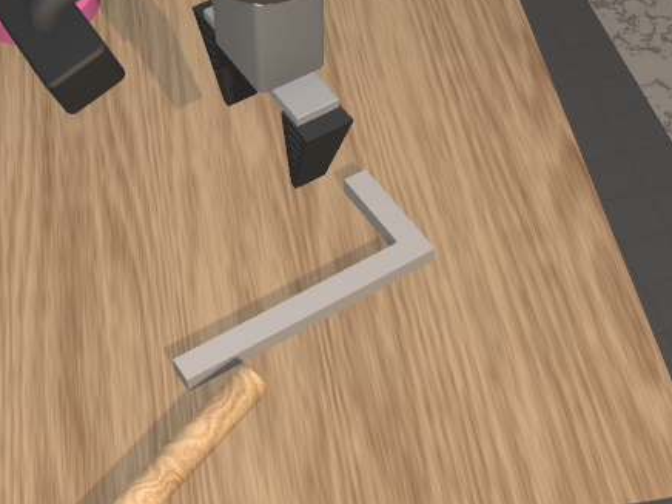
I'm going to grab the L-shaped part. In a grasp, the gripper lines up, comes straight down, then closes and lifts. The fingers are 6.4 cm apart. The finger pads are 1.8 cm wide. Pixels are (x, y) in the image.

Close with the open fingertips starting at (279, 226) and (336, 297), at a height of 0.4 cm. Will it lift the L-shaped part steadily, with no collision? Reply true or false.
false
